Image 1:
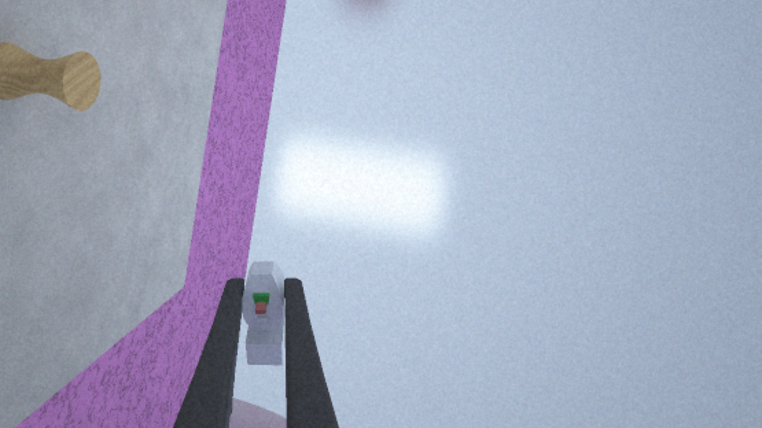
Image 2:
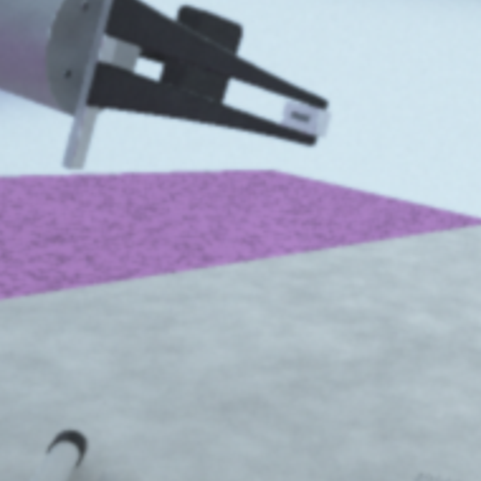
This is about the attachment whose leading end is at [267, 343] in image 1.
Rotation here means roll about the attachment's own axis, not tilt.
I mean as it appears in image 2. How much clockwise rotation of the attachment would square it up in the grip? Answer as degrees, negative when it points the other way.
4
